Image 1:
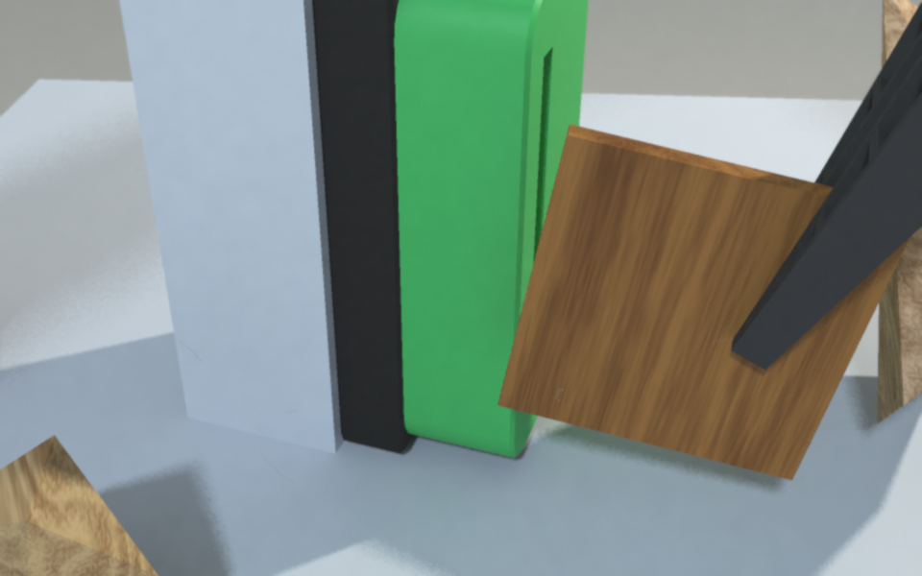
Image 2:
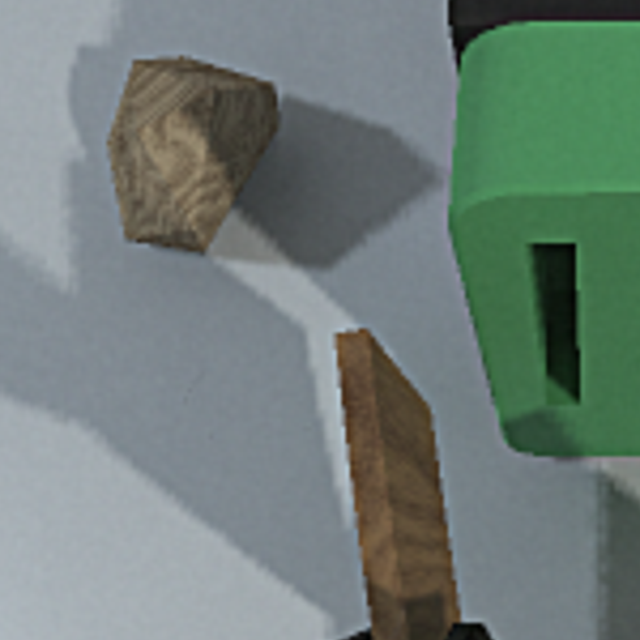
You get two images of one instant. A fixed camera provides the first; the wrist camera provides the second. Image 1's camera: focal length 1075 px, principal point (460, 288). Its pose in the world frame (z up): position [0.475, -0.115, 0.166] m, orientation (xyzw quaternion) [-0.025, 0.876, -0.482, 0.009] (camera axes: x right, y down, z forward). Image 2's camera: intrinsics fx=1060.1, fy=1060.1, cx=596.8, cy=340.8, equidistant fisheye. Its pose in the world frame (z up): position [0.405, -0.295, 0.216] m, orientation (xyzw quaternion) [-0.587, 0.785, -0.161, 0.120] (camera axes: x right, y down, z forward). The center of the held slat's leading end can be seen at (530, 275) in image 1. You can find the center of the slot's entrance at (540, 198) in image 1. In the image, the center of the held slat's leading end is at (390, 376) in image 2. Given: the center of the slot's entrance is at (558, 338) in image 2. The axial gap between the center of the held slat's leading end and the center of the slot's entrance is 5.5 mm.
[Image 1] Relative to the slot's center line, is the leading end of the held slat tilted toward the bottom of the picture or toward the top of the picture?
up
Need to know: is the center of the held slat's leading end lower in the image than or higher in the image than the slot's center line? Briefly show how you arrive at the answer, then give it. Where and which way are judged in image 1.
Leading end at (530, 275), slot at (540, 198)
Gap along the axis ≈ 5.5 mm
Pushed straight in, it lands at (501, 270)
Its miss has a component of 76.8 px toward the bottom of the picture
Scale that way ≈ 5.23 px/mm
Offset = 76.8 / 5.23 = 14.7 mm
Answer: lower
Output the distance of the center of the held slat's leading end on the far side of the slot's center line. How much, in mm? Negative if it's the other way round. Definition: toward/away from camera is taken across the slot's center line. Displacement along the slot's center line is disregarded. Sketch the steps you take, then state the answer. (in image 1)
Image 1: leading end at (530, 275), slot at (540, 198)
Image 2: leading end at (390, 376), slot at (558, 338)
Let g be the gap along the axis, d the offset away from image 1's camera, and s the offset downward in image 1
s ≈ 14.7 mm
In image 1 it looks 0.6 mm out along the axis: 0.98 g + 0.22 d - 0.01 s = 0.6
In image 2 it looks -25.9 mm across the axis (right is positive): 0.88 d - 0.47 s = -25.9
Solving: g = 5.6 mm, d = -21.6 mm
Answer: -21.6
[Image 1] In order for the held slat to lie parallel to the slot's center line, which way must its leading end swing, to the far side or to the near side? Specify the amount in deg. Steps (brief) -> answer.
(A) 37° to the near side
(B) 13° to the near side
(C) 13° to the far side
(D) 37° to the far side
If it were straight, the held slat would be seen about 78° from end-on
It's seen about 91° from end-on
Its rear end leans 91 - 78 = 13° to the far side, so its leading end points to the near side
Answer: C
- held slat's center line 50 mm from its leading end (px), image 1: (802, 342)
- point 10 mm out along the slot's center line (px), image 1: (589, 206)
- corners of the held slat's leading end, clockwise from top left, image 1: (569, 123), (566, 134), (497, 405), (500, 391)
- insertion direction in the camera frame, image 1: [-0.94, -0.18, 0.27]
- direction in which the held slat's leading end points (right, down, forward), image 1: [-0.97, -0.24, 0.05]
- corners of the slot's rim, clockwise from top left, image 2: (525, 243), (575, 243), (581, 405), (546, 405)
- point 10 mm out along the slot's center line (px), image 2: (557, 399)
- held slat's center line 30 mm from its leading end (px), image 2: (416, 569)
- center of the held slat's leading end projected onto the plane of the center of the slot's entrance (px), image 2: (393, 344)
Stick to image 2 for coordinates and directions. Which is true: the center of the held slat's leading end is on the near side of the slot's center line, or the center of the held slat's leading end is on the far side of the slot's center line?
far side
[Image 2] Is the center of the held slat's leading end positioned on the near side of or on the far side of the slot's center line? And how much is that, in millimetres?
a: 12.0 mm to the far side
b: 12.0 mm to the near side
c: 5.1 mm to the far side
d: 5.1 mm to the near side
c
